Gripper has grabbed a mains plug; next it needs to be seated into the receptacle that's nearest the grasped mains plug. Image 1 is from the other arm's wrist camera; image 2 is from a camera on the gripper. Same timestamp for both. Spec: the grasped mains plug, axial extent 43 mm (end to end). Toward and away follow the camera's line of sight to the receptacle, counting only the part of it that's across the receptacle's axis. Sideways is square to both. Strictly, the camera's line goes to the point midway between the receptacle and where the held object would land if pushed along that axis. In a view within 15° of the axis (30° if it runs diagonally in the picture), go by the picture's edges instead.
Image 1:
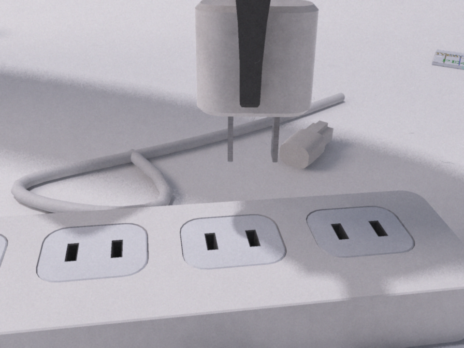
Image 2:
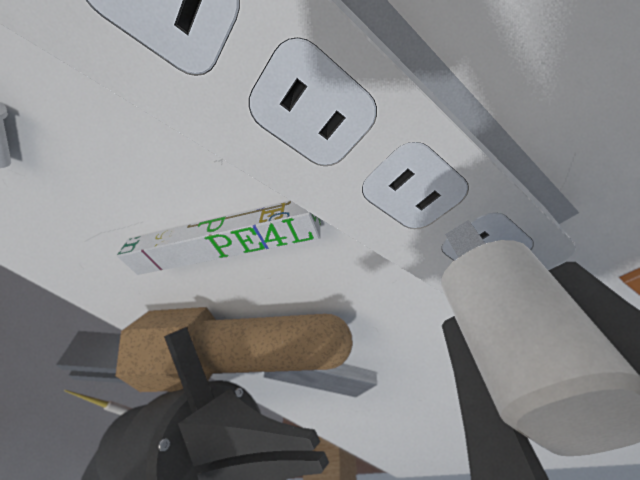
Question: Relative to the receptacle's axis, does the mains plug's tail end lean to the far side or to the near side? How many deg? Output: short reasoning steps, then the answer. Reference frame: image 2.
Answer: If it were straight, the mains plug would be seen about 49° from end-on
It's seen about 47° from end-on
Its tail end leans 49 - 47 = 2° to the near side, so its tip points to the far side
Answer: Near side, 2°
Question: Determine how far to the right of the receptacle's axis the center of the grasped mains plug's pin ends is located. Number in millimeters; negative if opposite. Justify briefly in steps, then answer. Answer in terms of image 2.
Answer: Tip at [468, 242], receptacle at [415, 190]
Gap along the axis ≈ 24.4 mm
Pushed straight in, it lands at [443, 188]
Its miss has a component of 27.3 px right
Scale that way ≈ 3.4 px/mm
Offset = 27.3 / 3.4 = 8.0 mm
Answer: +8.0
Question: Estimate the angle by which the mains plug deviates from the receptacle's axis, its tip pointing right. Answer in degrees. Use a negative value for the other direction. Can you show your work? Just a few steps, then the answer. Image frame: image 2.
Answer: Tip at [468, 242]
30 mm back along its center line: [537, 347]
If it were straight, that would be at [521, 354]
The difference has a component of 17.0 px right
At about 6.2 px/mm, that's 17.0 / 6.2 = 2.7 mm
Its tail end leans asin(2.7 / 30) = 5° that way, so its tip points left
Answer: -5
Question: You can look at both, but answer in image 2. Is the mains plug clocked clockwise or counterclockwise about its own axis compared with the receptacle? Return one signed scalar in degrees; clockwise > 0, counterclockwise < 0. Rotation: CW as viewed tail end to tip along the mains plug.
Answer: +9
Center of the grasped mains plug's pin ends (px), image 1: [252, 158]
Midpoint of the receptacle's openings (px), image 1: [232, 239]
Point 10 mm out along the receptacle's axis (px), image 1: [233, 212]
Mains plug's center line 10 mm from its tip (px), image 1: [253, 125]
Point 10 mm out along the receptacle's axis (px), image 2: [421, 210]
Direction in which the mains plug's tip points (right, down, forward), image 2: [-0.03, -0.63, 0.77]
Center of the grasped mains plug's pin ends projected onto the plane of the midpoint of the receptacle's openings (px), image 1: [248, 225]
